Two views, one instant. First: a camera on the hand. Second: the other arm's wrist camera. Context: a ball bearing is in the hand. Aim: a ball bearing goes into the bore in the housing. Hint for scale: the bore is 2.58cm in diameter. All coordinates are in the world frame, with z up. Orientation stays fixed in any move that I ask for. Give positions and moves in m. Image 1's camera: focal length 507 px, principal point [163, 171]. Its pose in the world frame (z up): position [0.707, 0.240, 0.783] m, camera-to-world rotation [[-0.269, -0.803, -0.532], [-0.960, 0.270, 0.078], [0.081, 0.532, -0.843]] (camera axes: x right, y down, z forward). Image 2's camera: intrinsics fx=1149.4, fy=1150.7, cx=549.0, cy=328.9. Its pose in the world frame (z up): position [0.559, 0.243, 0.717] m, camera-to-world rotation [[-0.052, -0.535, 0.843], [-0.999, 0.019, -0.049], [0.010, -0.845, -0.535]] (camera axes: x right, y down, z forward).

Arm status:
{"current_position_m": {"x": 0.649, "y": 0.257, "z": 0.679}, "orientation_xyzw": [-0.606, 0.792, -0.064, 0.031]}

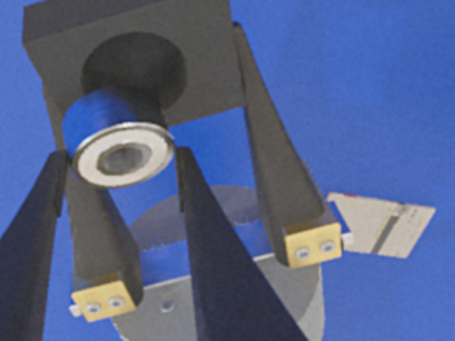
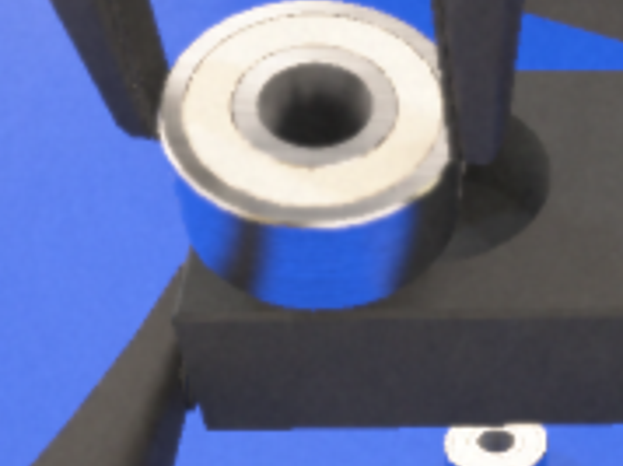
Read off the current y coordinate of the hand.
0.257 m
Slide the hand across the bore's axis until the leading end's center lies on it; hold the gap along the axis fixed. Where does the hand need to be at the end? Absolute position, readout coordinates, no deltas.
{"x": 0.656, "y": 0.249, "z": 0.681}
